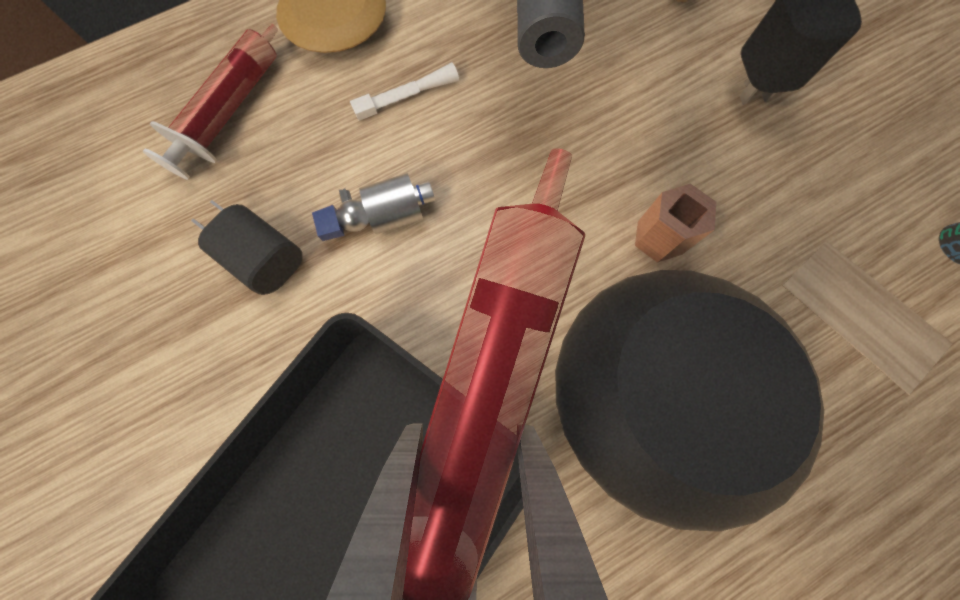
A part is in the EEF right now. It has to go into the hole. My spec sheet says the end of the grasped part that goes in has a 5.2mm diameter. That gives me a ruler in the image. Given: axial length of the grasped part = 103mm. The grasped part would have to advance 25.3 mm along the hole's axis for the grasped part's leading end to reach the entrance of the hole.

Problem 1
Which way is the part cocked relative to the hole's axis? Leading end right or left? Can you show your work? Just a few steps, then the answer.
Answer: Leading end at (561, 153)
50 mm back along its center line: (484, 399)
If it were straight, that would be at (571, 425)
The difference has a component of 91.0 px left
At about 5.51 px/mm, that's 91.0 / 5.51 = 16.5 mm
Its rear end leans asin(16.5 / 50) = 19° that way, so its leading end points right
=> right

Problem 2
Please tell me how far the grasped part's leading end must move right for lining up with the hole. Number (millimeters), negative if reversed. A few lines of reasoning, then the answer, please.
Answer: Leading end at (561, 153), hole at (550, 44)
Gap along the axis ≈ 25.3 mm
Pushed straight in, it lands at (557, 40)
Its miss has a component of 6.8 px right
Scale that way ≈ 5.04 px/mm
Offset = 6.8 / 5.04 = 1.3 mm
=> -1.3

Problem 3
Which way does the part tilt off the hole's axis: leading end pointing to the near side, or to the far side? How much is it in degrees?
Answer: near side, 10°

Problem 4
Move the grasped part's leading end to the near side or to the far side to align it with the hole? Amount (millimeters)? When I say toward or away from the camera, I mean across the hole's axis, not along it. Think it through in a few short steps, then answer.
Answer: Leading end at (561, 153), hole at (550, 44)
Gap along the axis ≈ 25.3 mm
Pushed straight in, it lands at (557, 40)
Its miss has a component of 2.7 px to the near side
Scale that way ≈ 4.0 px/mm
Offset = 2.7 / 4.0 = 0.7 mm
=> far side, 0.7 mm
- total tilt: 21°
